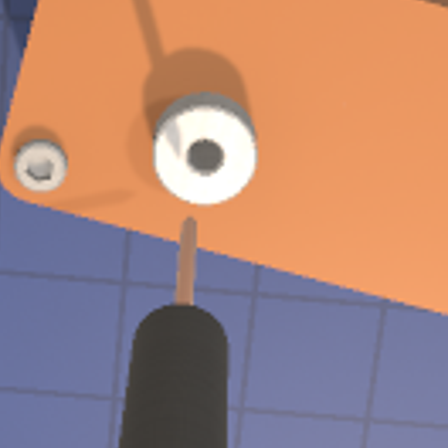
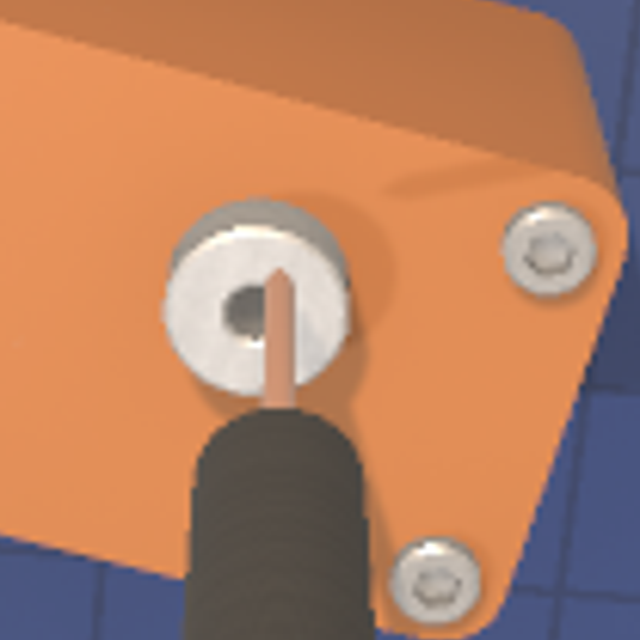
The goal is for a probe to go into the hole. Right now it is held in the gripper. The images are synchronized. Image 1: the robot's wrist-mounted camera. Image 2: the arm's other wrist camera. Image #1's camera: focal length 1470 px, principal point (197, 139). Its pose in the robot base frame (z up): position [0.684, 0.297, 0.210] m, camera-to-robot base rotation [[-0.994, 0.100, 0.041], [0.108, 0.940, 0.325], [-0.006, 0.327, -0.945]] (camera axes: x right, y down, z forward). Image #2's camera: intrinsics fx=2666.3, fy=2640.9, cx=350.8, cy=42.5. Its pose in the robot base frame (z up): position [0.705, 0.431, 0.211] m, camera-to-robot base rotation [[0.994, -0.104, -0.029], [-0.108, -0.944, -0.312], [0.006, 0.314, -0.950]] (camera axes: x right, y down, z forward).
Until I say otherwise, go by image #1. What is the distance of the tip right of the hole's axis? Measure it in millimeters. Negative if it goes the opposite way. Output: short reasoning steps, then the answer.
Tip at (190, 215), hole at (204, 157)
Gap along the axis ≈ 5.0 mm
Pushed straight in, it lands at (190, 200)
Its miss has a component of 13.6 px left
Scale that way ≈ 8.26 px/mm
Offset = 13.6 / 8.26 = 1.6 mm
Answer: -1.6

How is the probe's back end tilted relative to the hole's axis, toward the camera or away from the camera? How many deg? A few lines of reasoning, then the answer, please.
Tip at (190, 215)
30 mm back along its center line: (181, 336)
If it were straight, that would be at (187, 329)
The difference has a component of 6.9 px away from the camera
At about 9.08 px/mm, that's 6.9 / 9.08 = 0.8 mm
Its back end leans asin(0.8 / 30) = 2° that way, so its tip points toward the camera
Answer: Away, 2 degrees

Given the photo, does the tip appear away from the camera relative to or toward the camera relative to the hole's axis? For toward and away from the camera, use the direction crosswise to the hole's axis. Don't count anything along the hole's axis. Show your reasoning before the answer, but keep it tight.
Image #1: tip at (190, 215), hole at (204, 157)
Image #2: tip at (279, 269), hole at (256, 315)
Let g be the gap along the axis, d the offset away from image #1's camera, and s the offset to the right in image #1
s ≈ -1.6 mm
In image #1 it looks 7.0 mm out along the axis: 0.34 g + 0.94 d + 0.01 s = 7.0
In image #2 it looks -3.2 mm out along the axis: 0.41 g - 0.91 d + 0.05 s = -3.2
Solving: g = 5.0 mm, d = 5.7 mm
Answer: Away

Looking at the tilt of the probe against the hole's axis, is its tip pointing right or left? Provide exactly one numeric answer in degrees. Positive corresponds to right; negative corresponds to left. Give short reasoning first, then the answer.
Tip at (190, 215)
30 mm back along its center line: (181, 336)
If it were straight, that would be at (187, 329)
The difference has a component of 5.8 px left
At about 10.07 px/mm, that's 5.8 / 10.07 = 0.6 mm
Its back end leans asin(0.6 / 30) = 1° that way, so its tip points right
Answer: 1
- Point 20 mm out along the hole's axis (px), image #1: (204, 220)
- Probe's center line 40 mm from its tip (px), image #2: (278, 553)
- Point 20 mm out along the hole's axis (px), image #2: (247, 448)
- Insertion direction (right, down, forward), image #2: [-0.01, -0.31, 0.95]
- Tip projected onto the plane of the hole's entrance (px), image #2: (280, 240)
